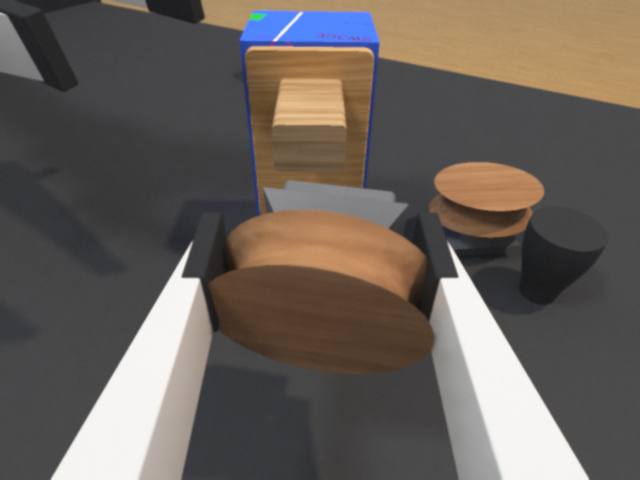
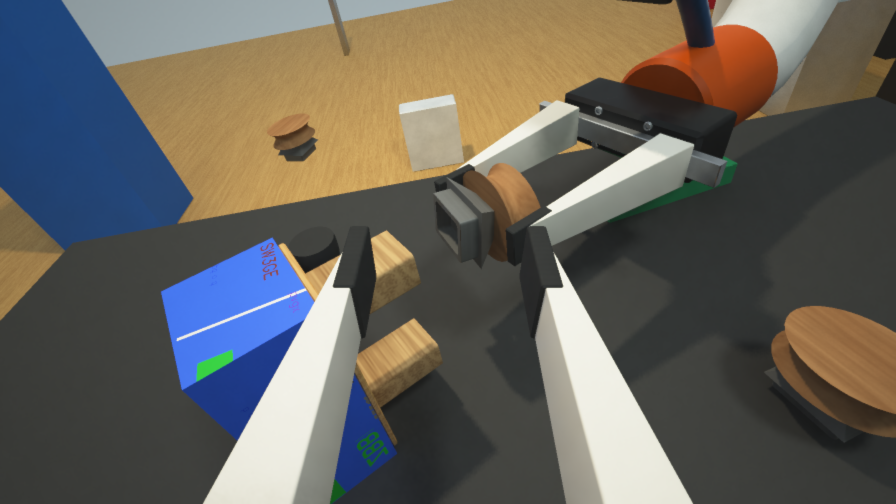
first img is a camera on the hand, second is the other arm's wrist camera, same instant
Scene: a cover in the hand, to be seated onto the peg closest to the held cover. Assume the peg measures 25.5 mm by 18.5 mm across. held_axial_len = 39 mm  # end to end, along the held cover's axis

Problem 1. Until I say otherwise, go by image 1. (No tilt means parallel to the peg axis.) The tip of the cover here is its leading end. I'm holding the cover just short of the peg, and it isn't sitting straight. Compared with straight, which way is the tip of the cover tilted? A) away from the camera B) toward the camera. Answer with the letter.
B

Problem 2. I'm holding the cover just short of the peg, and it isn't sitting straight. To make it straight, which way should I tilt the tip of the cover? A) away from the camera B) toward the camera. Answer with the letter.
A

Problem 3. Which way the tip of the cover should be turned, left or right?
It should be turned to the left.

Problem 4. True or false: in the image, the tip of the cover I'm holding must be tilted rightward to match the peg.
False

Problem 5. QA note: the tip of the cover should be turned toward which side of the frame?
Left

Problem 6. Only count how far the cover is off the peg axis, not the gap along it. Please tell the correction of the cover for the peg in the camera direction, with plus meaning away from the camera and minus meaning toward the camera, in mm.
-6.2 mm

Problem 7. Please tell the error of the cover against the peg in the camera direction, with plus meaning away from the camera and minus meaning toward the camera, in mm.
+6.2 mm

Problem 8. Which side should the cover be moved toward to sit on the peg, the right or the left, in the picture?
left

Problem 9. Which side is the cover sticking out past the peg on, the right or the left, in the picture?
right
